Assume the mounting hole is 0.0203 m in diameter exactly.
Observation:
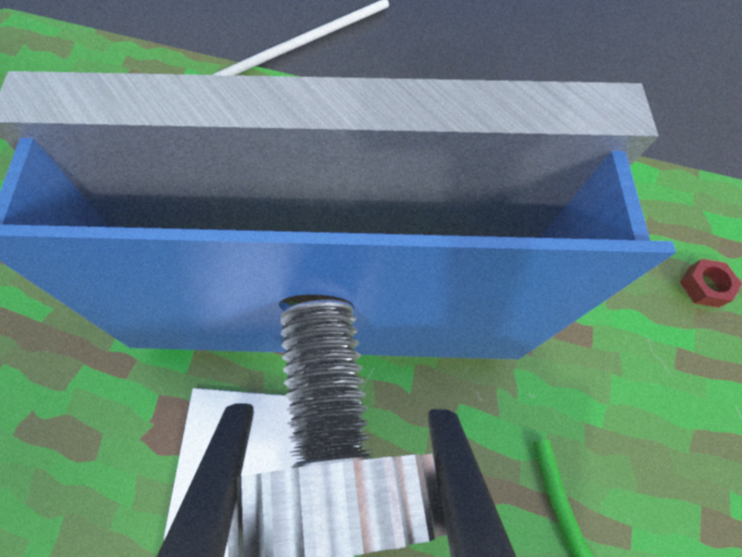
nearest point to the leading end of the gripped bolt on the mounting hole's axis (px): (316, 311)
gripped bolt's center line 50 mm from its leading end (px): (338, 529)
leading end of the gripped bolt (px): (317, 311)
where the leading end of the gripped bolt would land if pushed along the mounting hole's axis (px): (317, 305)
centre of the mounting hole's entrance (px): (316, 306)
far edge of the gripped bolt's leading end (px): (316, 320)
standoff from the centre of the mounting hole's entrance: 1 mm
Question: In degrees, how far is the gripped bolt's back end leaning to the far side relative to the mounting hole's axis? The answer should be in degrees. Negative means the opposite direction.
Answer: -0.4
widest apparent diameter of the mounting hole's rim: 76 px
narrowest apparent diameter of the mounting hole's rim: 23 px
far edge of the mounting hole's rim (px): (315, 317)
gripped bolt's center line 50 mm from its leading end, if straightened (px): (307, 531)
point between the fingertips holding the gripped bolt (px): (340, 412)
